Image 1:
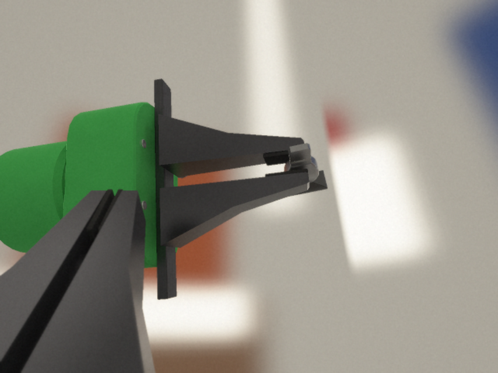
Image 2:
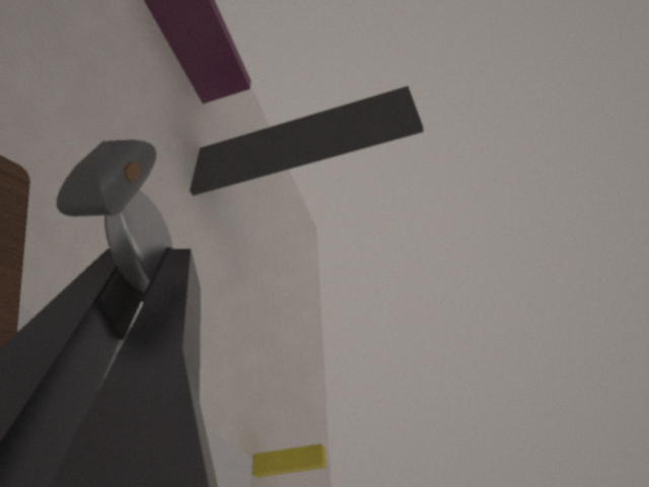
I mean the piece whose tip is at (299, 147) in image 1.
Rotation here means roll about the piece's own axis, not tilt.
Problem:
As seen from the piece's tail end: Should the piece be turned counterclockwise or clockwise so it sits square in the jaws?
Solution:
counterclockwise

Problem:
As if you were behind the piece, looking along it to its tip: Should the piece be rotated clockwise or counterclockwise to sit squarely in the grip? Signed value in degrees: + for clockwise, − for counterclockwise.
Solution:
-5

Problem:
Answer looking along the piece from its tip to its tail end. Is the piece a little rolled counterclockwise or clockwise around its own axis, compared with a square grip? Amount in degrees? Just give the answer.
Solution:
counterclockwise, 5°
